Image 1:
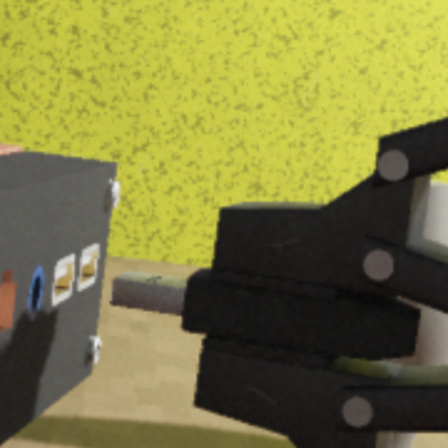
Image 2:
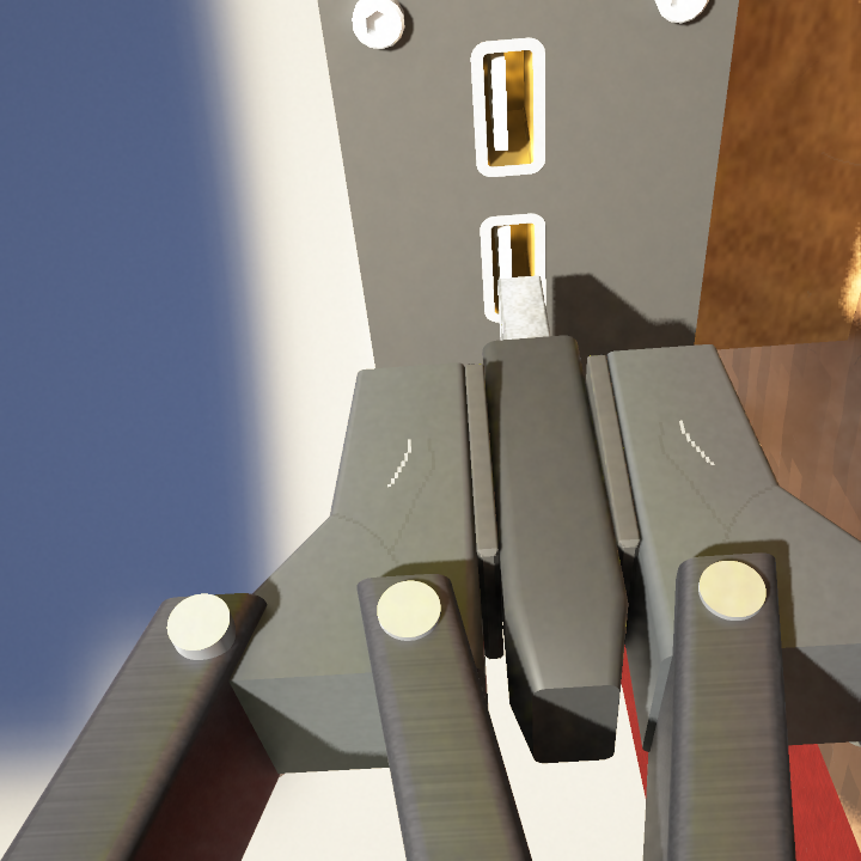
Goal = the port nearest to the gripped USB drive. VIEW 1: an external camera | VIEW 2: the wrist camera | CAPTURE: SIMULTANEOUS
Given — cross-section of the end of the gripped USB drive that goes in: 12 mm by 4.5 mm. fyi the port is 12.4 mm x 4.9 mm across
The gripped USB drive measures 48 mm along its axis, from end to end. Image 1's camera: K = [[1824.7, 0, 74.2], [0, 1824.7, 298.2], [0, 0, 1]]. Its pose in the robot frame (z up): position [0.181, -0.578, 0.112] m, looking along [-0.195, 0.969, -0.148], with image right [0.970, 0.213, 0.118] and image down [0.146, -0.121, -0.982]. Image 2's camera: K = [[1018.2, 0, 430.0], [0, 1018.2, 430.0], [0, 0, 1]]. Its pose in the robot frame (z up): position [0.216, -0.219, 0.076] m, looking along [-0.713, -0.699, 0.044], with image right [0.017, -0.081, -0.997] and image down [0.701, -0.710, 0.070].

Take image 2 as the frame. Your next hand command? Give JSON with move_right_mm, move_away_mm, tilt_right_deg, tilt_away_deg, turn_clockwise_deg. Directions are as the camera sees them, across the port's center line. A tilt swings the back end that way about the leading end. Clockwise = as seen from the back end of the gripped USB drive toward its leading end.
{"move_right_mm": 0.0, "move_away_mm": -0.2, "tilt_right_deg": 0, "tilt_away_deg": 0, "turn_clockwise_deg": 0}

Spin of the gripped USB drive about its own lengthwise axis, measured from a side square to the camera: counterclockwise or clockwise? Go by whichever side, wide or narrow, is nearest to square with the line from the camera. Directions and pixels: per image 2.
Clockwise

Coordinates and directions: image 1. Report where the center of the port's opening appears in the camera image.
(63, 279)

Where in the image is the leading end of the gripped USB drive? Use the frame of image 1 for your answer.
(117, 287)

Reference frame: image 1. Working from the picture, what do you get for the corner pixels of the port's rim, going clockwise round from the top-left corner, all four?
(57, 268), (73, 260), (70, 289), (53, 298)

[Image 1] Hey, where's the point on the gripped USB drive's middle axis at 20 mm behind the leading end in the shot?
(239, 305)

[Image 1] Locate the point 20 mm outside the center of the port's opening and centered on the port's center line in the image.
(183, 297)

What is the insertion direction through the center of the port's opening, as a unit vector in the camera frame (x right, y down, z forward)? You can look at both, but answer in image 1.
[-0.97, -0.15, 0.20]

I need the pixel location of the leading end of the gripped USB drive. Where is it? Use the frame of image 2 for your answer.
(520, 321)

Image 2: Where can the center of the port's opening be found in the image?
(513, 270)

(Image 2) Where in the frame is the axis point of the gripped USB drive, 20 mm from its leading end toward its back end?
(537, 452)

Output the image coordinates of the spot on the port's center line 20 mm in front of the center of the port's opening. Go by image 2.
(529, 387)

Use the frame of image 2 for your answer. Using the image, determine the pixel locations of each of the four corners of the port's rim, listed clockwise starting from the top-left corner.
(490, 225), (534, 222), (535, 311), (494, 314)

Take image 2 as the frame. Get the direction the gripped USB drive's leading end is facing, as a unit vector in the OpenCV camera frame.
[-0.02, -0.70, 0.72]

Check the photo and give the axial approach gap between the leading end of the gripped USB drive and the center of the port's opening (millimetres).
9.1 mm

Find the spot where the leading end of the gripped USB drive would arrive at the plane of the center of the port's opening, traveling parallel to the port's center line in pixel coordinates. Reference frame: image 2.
(513, 271)

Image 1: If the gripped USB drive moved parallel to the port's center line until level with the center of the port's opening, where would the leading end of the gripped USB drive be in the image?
(63, 279)
